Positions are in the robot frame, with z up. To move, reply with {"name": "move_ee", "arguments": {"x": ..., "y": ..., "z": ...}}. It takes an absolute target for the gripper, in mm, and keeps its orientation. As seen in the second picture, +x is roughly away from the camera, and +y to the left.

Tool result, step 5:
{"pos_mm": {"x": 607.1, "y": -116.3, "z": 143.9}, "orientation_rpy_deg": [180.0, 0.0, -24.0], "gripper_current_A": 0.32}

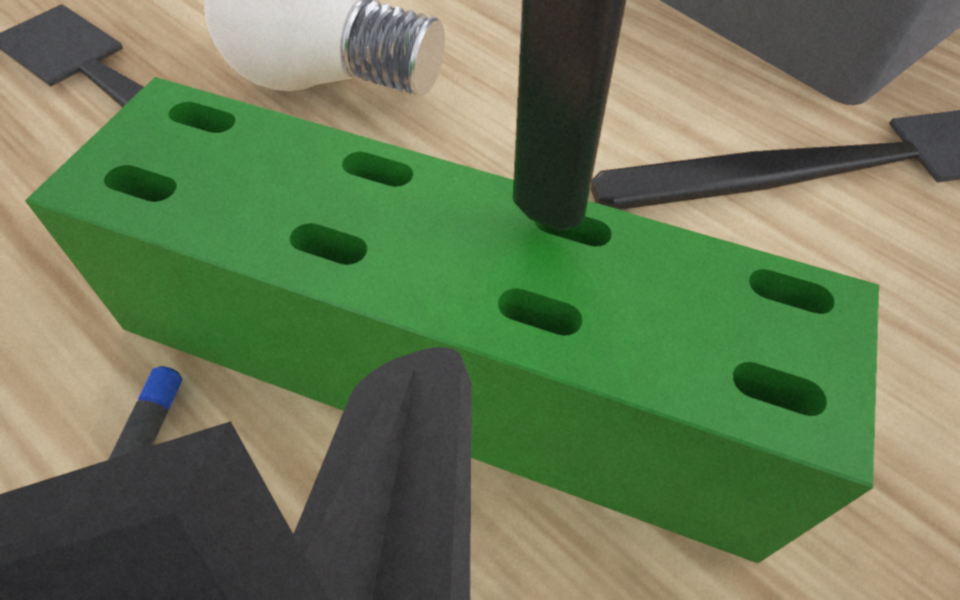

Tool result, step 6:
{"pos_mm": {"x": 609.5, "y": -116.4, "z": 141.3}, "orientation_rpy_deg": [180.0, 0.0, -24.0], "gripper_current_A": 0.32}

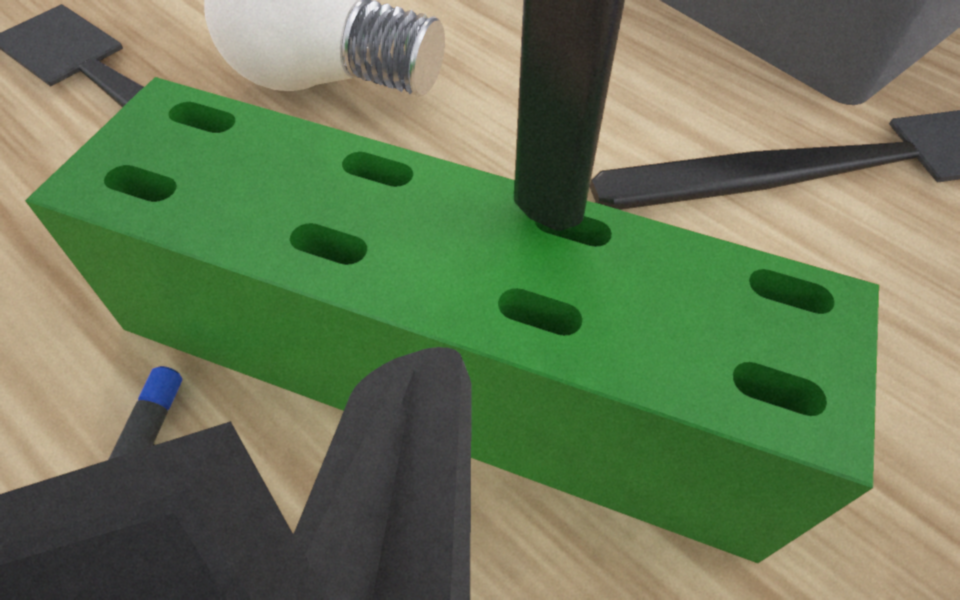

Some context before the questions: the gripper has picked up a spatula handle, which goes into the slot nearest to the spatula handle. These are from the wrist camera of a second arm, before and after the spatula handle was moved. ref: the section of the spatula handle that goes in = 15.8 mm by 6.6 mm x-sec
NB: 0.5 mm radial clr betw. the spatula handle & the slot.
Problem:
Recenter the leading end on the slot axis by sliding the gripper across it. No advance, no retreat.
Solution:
{"name": "move_ee", "arguments": {"x": 608.2, "y": -122.0, "z": 141.3}}
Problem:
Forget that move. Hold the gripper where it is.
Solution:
{"name": "move_ee", "arguments": {"x": 609.5, "y": -116.4, "z": 141.3}}
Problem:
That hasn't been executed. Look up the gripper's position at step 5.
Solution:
{"x": 607.1, "y": -116.3, "z": 143.9}
